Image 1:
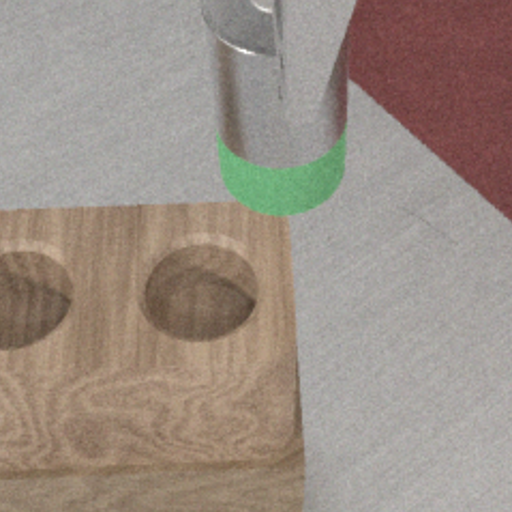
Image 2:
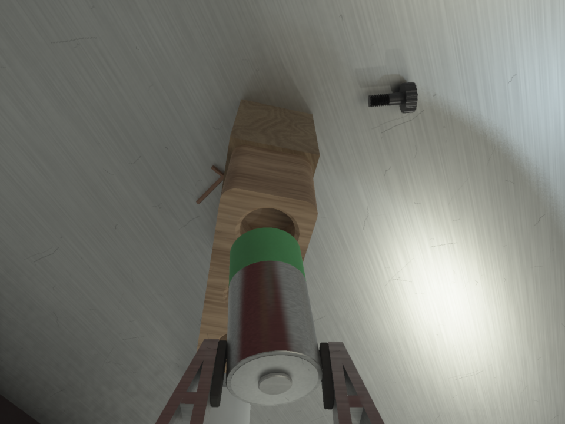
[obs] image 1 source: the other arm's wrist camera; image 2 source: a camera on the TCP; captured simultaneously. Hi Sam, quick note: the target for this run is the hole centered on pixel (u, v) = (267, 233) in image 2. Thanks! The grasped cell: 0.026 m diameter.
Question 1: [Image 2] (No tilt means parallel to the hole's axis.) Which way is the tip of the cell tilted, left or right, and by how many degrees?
Left, 5 degrees
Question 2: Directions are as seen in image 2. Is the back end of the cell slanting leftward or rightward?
It slants rightward.
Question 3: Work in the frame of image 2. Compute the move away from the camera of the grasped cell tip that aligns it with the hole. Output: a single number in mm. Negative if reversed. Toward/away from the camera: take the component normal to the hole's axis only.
19.0
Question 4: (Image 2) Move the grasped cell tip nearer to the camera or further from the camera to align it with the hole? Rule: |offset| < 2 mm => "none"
further
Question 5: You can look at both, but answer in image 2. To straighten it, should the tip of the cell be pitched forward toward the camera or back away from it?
The tip should be pitched back away from the camera.
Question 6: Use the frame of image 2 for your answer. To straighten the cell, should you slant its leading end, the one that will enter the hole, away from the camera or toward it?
away
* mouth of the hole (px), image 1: [201, 285]
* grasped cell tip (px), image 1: [282, 163]
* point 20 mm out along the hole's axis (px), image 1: [197, 233]
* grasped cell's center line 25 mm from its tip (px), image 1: [279, 88]
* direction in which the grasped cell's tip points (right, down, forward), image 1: [0.02, 0.56, 0.83]
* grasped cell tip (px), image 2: [265, 254]
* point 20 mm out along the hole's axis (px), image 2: [265, 260]
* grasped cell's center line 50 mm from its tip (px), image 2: [274, 381]
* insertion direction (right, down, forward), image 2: [0.00, -0.55, 0.84]
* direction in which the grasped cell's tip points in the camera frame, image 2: [-0.09, -0.59, 0.80]
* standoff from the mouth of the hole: 38.9 mm
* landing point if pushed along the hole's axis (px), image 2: [268, 199]
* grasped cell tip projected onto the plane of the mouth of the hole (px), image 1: [281, 271]
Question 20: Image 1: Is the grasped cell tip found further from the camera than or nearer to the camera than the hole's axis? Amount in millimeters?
further, 3.0 mm
